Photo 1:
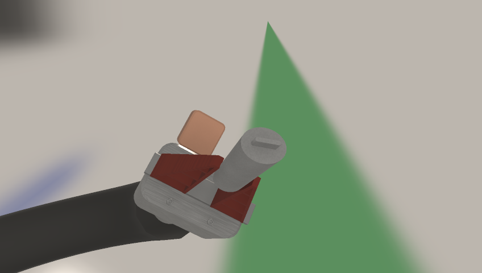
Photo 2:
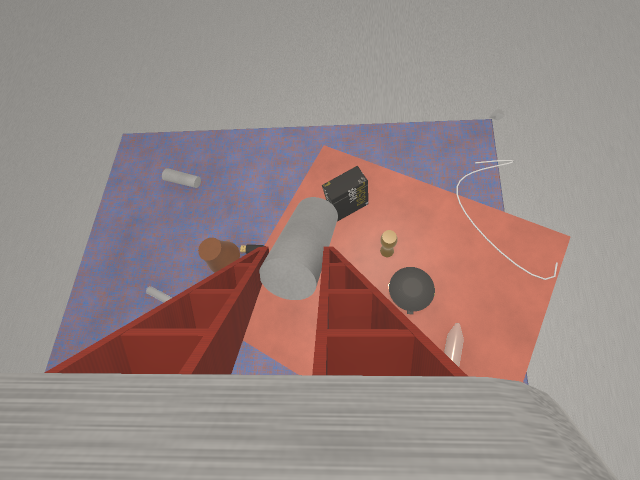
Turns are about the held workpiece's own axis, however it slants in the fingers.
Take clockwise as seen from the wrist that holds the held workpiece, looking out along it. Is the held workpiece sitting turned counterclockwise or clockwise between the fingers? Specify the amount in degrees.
clockwise, 18°
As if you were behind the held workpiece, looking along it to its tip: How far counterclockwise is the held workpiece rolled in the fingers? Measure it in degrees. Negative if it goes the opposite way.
-18
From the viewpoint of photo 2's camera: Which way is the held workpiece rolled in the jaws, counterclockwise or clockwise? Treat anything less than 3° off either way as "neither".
clockwise
